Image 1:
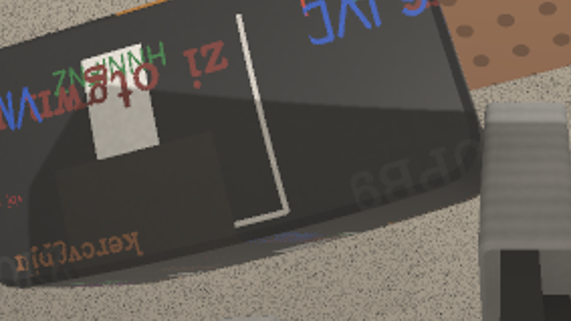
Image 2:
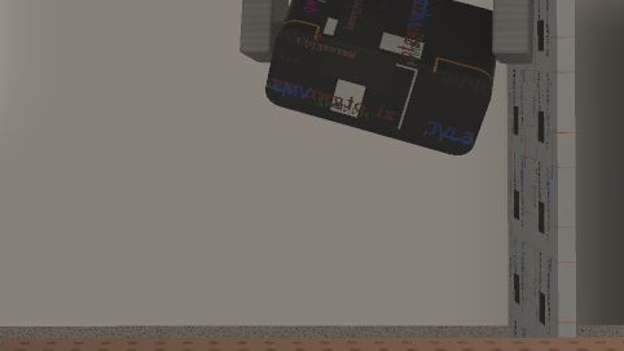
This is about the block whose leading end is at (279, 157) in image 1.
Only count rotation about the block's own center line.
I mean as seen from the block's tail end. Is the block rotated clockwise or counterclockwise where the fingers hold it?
Counterclockwise

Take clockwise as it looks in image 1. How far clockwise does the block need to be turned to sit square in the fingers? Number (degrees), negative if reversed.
19

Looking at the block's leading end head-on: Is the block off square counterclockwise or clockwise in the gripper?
Clockwise

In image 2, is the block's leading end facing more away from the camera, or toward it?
Toward
